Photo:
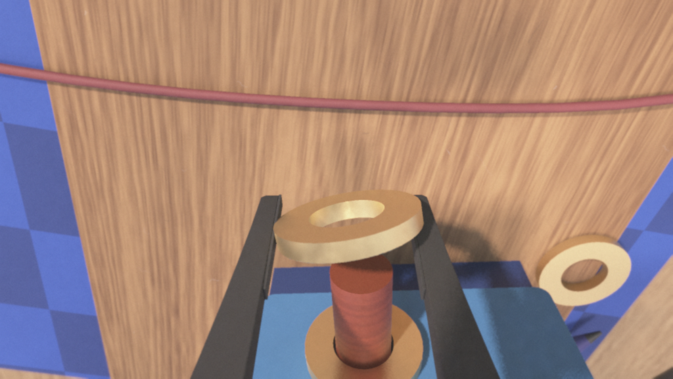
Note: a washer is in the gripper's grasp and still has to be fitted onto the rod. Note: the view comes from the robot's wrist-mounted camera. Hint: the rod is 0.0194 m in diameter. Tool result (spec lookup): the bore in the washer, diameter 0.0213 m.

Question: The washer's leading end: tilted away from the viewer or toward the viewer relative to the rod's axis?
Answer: Toward

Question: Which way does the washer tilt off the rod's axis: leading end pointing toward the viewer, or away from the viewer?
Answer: Toward

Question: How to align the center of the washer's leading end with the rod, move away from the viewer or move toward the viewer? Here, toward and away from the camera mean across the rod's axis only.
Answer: Away

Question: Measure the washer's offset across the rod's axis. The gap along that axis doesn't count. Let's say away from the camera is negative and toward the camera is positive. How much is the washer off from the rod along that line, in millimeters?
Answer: +2.7 mm

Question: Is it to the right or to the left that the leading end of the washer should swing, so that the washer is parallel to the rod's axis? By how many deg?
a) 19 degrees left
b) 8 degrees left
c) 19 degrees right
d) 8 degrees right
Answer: b

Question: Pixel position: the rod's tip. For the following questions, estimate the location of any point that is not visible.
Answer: (361, 270)

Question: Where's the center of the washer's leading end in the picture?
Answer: (349, 231)

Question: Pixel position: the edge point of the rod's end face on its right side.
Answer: (392, 269)

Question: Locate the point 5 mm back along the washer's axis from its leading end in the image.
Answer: (346, 214)

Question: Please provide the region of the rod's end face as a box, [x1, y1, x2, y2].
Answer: [329, 249, 392, 293]

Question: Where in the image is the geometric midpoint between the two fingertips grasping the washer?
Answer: (343, 199)

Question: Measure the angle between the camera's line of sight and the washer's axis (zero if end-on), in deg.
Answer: 70 degrees

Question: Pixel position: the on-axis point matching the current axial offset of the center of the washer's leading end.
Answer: (359, 224)

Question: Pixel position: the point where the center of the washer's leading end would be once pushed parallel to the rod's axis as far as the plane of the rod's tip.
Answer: (351, 276)

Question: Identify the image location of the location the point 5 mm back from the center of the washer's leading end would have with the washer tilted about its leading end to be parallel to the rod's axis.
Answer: (349, 216)
